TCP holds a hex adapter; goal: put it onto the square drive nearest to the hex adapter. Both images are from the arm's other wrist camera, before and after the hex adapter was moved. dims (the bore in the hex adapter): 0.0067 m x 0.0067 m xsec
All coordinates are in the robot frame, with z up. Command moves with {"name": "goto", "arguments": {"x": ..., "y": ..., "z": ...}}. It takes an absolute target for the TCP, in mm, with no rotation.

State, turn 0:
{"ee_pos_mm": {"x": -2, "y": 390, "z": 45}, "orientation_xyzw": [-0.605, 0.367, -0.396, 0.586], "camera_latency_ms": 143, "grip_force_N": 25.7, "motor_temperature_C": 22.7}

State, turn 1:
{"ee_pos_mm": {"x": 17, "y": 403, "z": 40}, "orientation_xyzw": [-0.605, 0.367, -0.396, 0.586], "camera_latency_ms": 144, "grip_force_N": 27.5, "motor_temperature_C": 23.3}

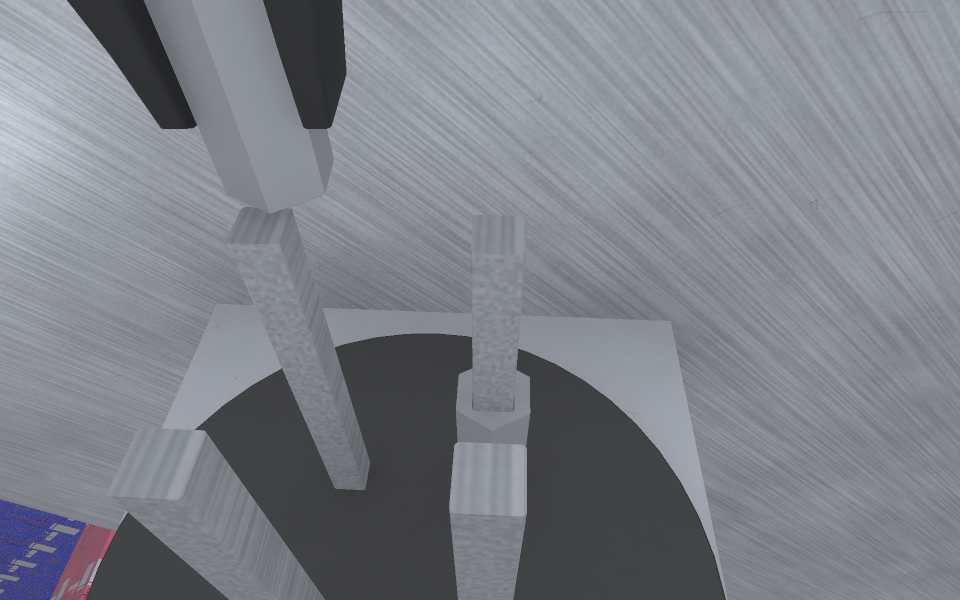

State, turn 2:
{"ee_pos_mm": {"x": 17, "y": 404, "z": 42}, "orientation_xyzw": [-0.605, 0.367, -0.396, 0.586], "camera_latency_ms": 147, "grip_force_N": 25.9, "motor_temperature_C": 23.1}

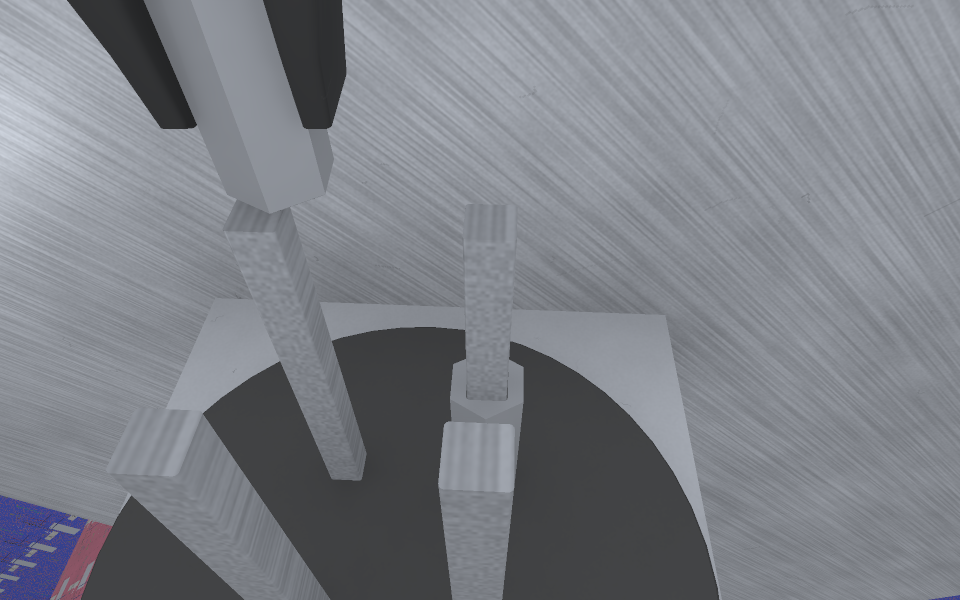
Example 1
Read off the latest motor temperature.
23.1 C

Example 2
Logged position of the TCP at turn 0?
{"x": -2, "y": 390, "z": 45}
